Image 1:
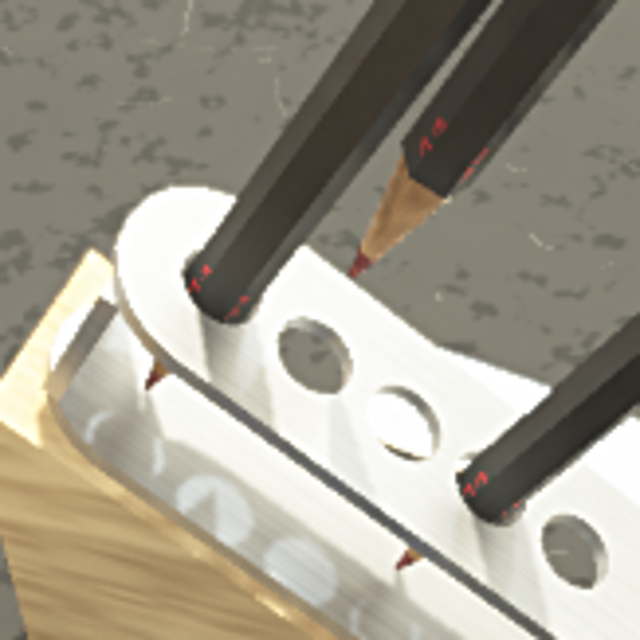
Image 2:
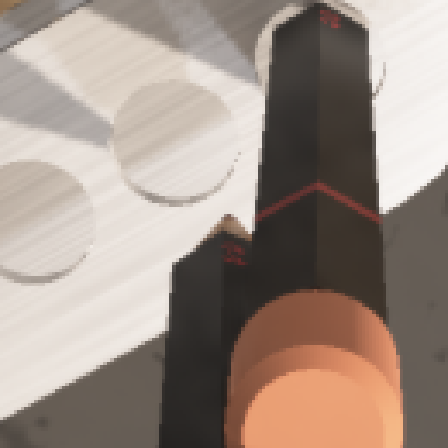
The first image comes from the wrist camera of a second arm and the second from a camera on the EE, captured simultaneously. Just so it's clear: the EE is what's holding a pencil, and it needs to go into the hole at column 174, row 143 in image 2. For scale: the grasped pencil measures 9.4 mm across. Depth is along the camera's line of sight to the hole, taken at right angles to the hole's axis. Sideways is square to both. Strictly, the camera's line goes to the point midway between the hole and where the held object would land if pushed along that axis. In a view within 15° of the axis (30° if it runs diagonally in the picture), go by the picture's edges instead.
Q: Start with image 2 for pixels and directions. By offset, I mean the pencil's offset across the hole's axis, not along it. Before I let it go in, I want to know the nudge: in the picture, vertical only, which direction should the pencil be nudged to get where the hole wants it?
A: Up
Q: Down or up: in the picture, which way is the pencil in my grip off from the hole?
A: down
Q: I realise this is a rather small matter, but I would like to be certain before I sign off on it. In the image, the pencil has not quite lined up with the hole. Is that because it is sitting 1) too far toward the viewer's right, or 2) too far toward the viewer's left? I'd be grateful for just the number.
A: 1
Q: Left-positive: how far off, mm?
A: -5 mm
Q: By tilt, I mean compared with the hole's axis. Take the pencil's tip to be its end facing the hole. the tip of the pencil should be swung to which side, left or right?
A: right
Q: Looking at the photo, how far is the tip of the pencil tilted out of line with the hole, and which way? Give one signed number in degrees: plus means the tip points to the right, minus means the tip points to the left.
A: -2°
